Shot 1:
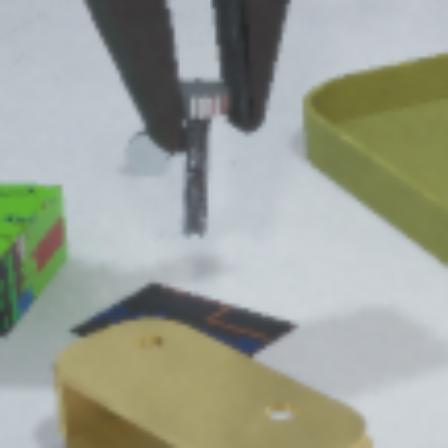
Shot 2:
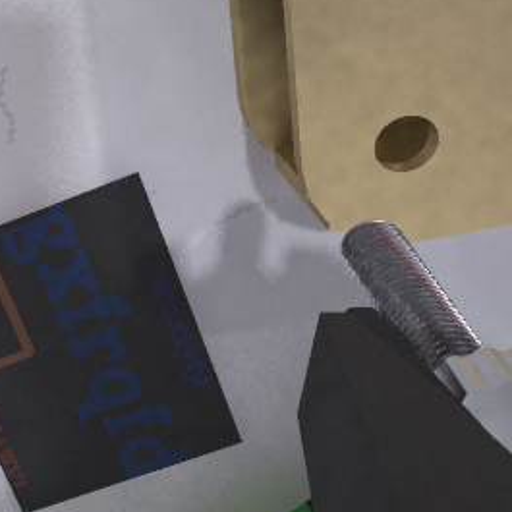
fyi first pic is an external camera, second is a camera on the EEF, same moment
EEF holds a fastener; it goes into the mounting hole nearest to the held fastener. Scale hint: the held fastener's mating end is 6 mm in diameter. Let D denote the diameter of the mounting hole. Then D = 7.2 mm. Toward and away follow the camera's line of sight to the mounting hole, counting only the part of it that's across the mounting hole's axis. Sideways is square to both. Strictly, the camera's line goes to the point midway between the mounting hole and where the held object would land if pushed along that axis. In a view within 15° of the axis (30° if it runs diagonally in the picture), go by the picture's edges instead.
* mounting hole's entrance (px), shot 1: [148, 342]
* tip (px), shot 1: [193, 234]
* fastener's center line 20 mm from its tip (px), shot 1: [196, 154]
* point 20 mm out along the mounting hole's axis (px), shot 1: [142, 266]
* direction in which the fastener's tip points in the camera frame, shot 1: [0.03, 0.91, 0.42]
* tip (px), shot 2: [371, 244]
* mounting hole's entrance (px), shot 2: [406, 144]
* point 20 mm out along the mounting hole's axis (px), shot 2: [491, 220]
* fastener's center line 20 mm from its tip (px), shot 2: [441, 349]
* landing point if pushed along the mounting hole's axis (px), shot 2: [285, 147]
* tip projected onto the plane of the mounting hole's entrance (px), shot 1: [199, 327]
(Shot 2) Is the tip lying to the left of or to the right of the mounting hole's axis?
left
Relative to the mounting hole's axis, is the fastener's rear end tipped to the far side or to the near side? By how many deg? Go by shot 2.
5° to the near side
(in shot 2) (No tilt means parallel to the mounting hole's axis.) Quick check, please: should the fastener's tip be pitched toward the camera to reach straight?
Yes
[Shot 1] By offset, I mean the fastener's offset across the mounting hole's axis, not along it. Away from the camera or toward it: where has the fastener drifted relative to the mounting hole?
Away from it
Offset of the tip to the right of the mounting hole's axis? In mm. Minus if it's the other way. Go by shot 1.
12.2
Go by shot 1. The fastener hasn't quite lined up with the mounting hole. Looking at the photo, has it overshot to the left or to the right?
It has overshot to the right.
